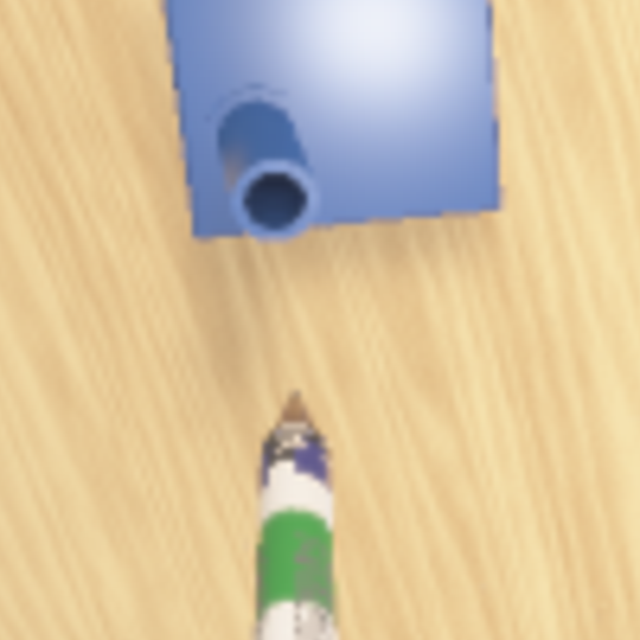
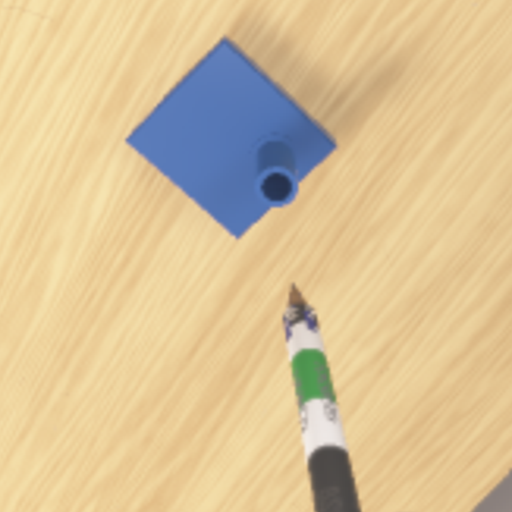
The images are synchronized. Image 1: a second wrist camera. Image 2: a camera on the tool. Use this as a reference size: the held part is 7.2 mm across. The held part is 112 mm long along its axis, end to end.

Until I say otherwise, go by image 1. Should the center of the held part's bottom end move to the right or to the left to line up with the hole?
Right

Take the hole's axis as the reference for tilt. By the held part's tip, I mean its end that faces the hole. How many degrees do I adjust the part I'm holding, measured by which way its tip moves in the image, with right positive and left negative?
-5°

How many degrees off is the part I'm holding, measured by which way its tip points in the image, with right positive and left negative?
5°
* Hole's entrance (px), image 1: (275, 201)
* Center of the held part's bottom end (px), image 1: (295, 391)
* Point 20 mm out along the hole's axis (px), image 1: (288, 246)
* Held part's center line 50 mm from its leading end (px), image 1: (295, 628)
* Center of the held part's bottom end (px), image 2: (292, 284)
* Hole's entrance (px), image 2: (276, 187)
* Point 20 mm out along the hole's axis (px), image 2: (278, 207)
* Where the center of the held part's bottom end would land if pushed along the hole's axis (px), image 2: (285, 196)
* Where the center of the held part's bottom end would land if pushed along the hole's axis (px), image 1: (249, 202)
